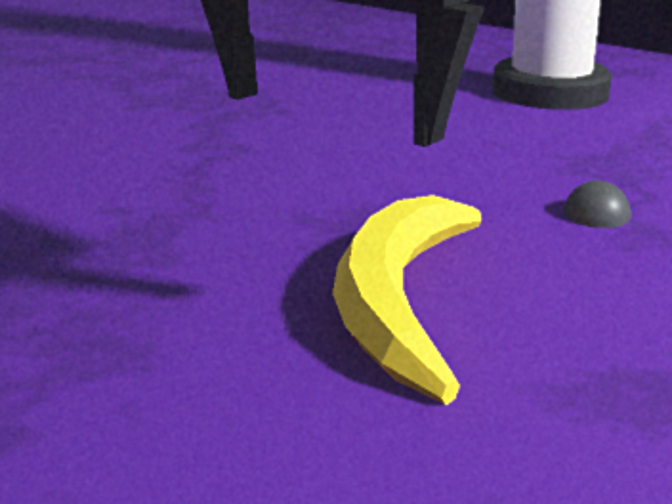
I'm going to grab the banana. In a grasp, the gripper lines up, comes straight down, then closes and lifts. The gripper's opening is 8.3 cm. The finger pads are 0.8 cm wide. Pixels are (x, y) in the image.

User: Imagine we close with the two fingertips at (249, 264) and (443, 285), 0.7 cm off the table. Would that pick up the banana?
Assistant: Yes
